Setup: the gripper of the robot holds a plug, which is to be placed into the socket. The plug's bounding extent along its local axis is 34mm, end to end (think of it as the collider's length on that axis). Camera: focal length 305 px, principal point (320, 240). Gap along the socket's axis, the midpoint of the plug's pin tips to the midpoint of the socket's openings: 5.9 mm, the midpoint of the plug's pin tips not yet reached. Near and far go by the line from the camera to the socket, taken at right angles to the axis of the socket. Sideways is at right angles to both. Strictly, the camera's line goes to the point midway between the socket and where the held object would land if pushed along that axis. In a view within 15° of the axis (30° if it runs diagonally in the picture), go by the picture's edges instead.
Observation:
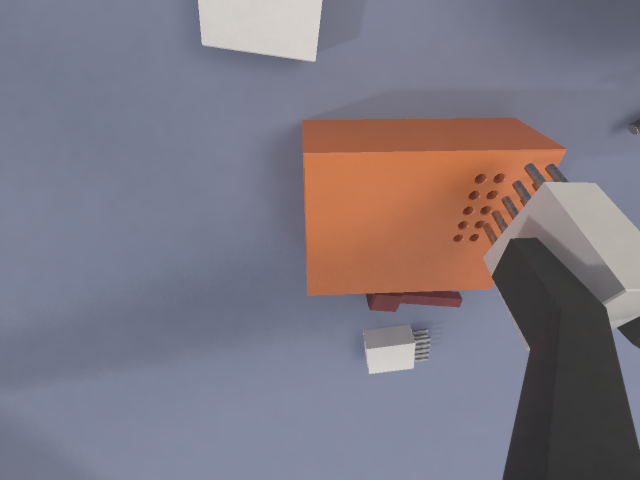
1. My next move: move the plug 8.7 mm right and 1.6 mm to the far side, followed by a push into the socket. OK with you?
No. That move goes the wrong way. Swing the plug's back end 9.0 degrees right and 7.6 degrees to the near side, pivoting on its tip. Twist it 2.5 degrees counterclockwise, as seen from its back end. Shift the plug 8.7 mm left and 1.6 mm to the far side. Then guide it straight in.

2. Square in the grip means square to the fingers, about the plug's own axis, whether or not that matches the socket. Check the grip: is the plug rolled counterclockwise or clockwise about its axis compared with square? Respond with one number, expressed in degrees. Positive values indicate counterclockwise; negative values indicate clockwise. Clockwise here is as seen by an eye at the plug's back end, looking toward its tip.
-2.4

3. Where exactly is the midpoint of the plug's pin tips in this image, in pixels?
(514, 199)

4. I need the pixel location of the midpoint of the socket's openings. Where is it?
(477, 211)

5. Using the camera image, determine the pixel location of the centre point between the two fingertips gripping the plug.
(551, 257)

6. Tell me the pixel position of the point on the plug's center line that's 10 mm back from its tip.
(533, 228)

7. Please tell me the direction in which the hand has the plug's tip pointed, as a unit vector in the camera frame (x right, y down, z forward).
[-0.04, -0.78, 0.63]

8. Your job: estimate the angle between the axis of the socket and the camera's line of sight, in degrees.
44.5

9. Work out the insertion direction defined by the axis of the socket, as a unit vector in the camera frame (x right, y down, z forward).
[-0.05, -0.64, 0.77]

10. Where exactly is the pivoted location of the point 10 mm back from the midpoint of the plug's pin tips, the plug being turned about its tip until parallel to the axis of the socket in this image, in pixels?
(538, 222)

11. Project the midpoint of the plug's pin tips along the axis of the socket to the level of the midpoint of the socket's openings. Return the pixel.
(503, 187)
